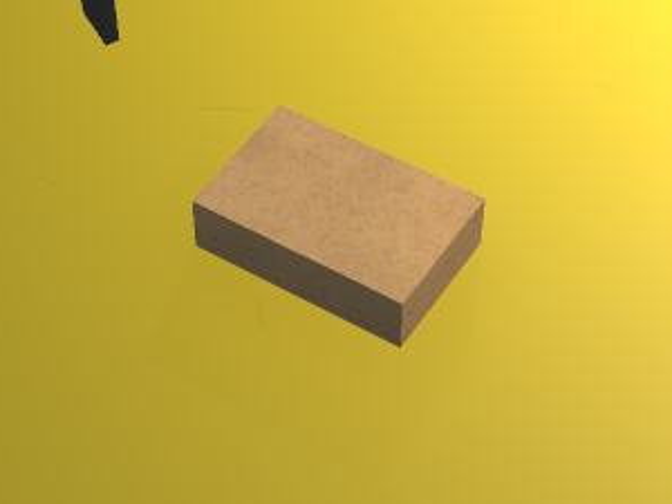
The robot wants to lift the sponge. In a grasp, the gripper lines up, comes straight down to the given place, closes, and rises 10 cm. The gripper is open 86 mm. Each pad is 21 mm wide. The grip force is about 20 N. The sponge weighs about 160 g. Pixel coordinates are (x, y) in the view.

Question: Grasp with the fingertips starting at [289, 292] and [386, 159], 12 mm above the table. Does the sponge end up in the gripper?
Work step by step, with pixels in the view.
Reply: Way in: clear.
The fingers overlap it by 16 mm from their tips.
Width at the pads: 67 mm
Once gripped, the pads press on it head-on.
Weight: about 160 g
Center of mass: [338, 222], 1 mm horizontally from the middle of where it's gripped
The pads can hold that.
Answer: Yes.
